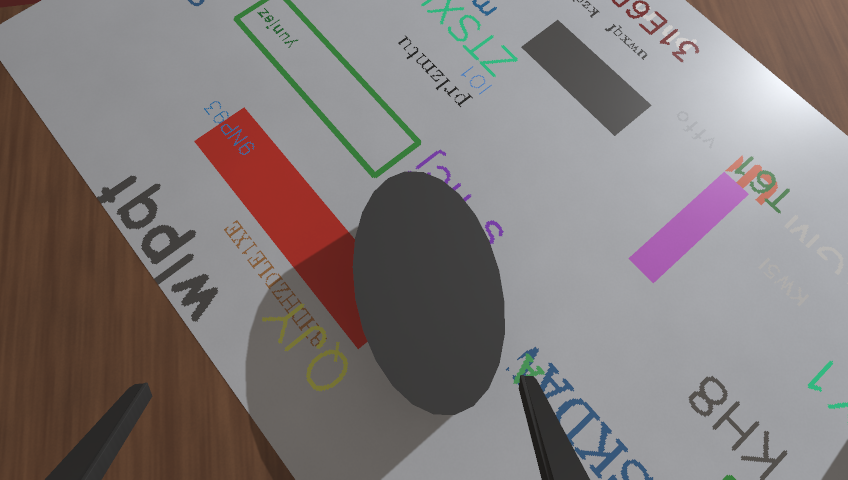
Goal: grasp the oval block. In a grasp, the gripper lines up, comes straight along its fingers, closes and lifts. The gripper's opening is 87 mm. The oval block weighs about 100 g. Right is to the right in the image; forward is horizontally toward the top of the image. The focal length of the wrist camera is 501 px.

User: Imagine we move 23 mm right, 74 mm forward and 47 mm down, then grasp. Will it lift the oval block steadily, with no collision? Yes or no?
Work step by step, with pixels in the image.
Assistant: Open fingertips: (309, 180) and (544, 177)
Their height above the table: 41 mm
Way in: clear.
Between the pads: nothing. They close 15 mm to the side of it.
Answer: No

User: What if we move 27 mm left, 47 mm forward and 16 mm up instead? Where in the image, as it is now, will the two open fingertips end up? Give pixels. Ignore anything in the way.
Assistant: (29, 178) and (405, 173)

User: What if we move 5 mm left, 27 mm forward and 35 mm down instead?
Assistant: (204, 299) and (477, 294)
